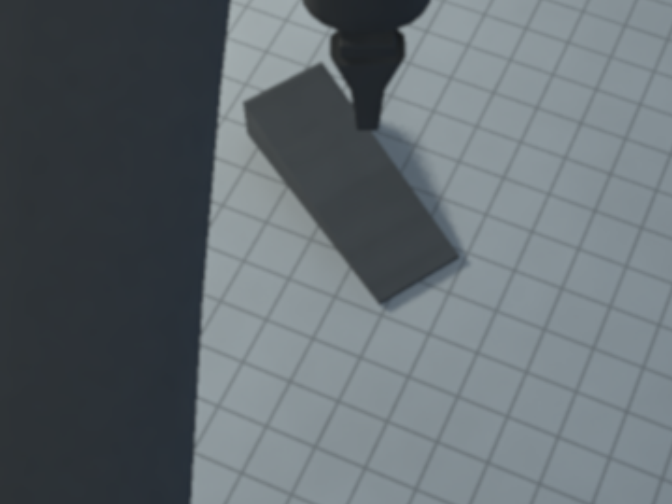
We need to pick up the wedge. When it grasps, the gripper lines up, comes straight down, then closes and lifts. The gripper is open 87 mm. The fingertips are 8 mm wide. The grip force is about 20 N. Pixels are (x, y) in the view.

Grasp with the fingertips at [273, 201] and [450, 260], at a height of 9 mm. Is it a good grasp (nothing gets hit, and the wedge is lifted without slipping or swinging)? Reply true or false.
false
